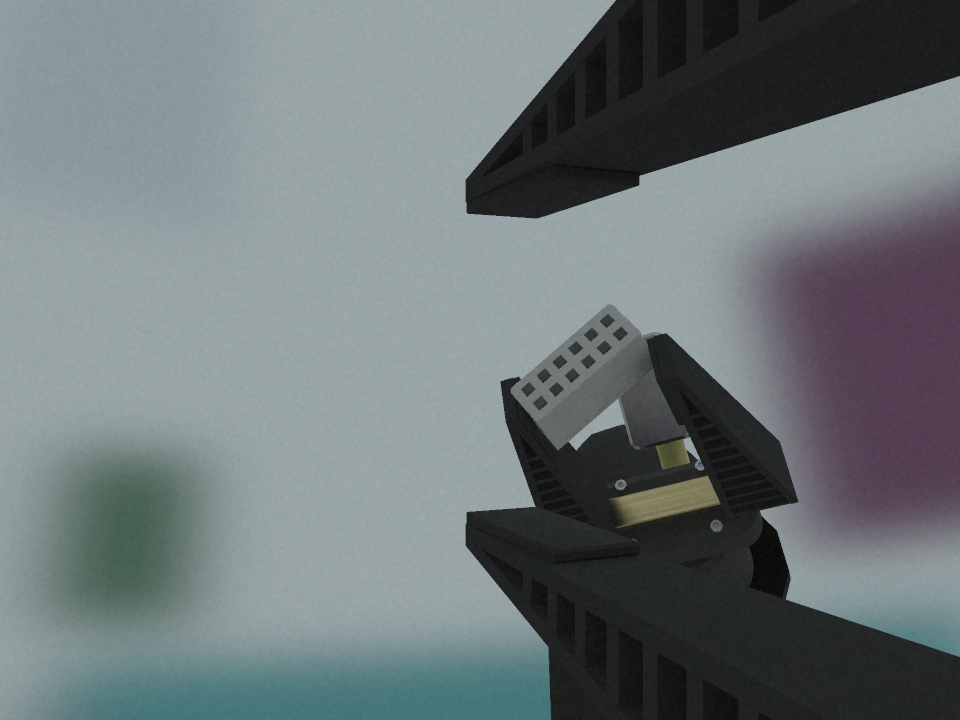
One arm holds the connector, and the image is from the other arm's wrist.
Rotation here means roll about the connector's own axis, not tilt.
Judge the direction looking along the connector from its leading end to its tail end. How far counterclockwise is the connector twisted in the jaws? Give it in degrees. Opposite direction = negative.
28
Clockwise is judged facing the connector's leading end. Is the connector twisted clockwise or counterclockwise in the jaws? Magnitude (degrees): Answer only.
Counterclockwise, 28°
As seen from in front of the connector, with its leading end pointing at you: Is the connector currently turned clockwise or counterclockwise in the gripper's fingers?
Counterclockwise
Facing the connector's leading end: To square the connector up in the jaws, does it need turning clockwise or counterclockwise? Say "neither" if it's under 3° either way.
Clockwise
